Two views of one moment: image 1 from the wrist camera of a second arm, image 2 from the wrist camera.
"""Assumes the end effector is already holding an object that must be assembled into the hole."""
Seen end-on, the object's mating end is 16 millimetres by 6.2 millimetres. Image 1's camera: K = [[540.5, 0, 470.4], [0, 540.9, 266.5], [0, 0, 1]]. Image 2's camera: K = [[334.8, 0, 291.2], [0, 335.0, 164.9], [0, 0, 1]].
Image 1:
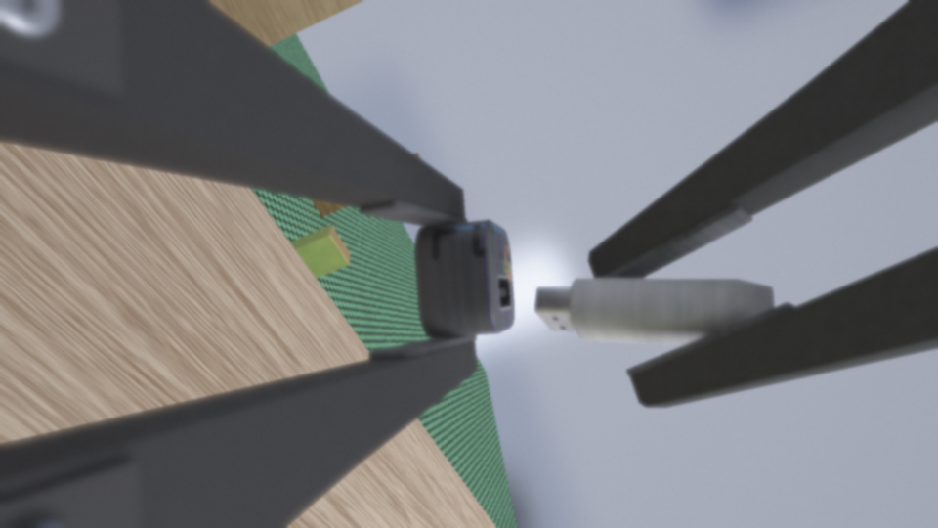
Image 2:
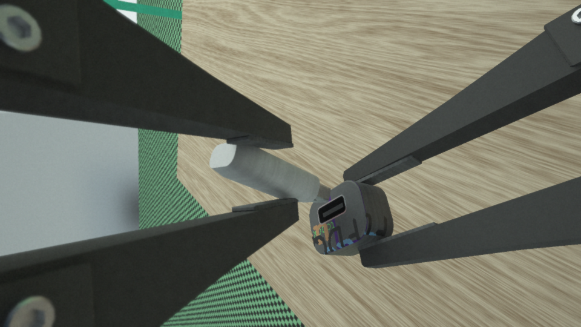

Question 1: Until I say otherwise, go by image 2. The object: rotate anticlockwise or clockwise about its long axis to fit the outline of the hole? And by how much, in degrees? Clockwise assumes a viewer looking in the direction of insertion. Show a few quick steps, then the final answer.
Across its tip, its midline runs from [314, 202] to [316, 188]
Matched to the hole, that would run from [316, 202] to [314, 188]
So it's rolled about 21° clockwise
=> 21° anticlockwise
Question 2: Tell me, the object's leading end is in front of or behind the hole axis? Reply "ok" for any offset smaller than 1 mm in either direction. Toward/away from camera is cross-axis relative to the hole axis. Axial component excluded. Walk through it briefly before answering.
Image 2: tip at [315, 195], hole at [331, 210]
Image 1: tip at [544, 309], hole at [504, 292]
Let g be the gap along the axis, d the offset away from image 2's camera, and s the offset downward in image 2
s ≈ -5.0 mm
In image 2 it looks 7.1 mm out along the axis: 0.75 g + 0.66 d + 0.02 s = 7.1
In image 1 it looks 8.7 mm out along the axis: 0.99 g + 0.14 d + 0.08 s = 8.7
Solving: g = 9.1 mm, d = 0.6 mm
=> ok
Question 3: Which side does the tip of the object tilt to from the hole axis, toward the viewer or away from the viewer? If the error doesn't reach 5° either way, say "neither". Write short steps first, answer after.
Tip at [315, 195]
30 mm back along its center line: [259, 170]
If it were straight, that would be at [250, 183]
The difference has a component of 4.7 px toward the viewer
At about 1.31 px/mm, that's 4.7 / 1.31 = 3.6 mm
Its tail end leans asin(3.6 / 30) = 7° that way, so its tip points away from the viewer
=> away
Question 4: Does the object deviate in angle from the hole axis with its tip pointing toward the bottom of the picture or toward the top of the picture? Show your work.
Tip at [315, 195]
30 mm back along its center line: [259, 170]
If it were straight, that would be at [250, 183]
The difference has a component of 13.6 px toward the top of the picture
At about 2.81 px/mm, that's 13.6 / 2.81 = 4.8 mm
Its tail end leans asin(4.8 / 30) = 9° that way, so its tip points toward the bottom of the picture
=> down
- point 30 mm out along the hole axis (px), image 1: [636, 282]
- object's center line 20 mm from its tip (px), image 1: [634, 311]
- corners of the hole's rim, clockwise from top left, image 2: [317, 209], [343, 194], [346, 210], [320, 224]
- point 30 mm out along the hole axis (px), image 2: [270, 200]
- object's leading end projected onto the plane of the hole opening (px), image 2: [332, 198]
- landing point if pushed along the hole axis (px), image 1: [505, 312]
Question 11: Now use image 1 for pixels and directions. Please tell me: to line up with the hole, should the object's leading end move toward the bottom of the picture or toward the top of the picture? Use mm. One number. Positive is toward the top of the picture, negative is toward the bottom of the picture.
4.6
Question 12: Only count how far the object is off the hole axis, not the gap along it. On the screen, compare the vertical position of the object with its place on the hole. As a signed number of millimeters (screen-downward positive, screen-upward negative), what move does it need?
-4.6 mm
